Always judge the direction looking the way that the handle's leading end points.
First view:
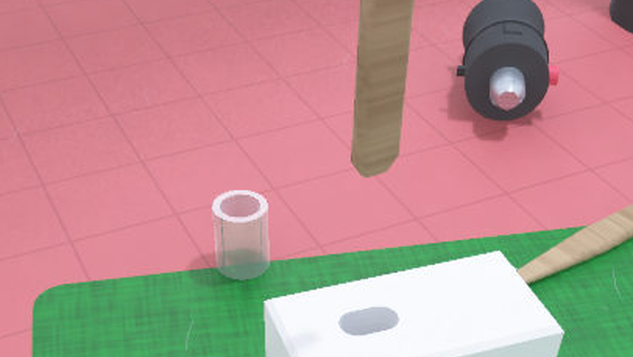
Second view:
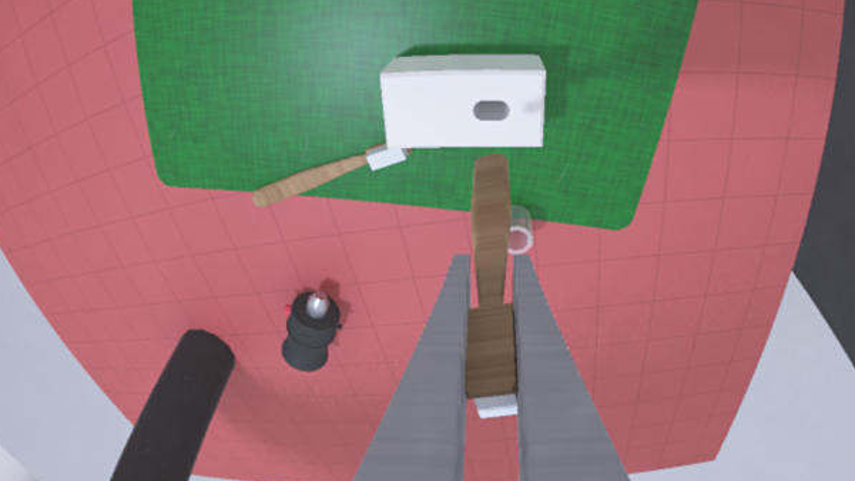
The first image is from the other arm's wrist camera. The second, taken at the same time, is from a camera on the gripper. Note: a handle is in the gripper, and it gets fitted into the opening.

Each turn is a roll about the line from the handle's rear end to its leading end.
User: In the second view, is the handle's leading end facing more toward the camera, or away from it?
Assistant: away

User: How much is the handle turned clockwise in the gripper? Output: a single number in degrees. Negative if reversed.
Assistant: -11

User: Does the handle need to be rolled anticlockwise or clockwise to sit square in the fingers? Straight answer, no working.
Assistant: clockwise
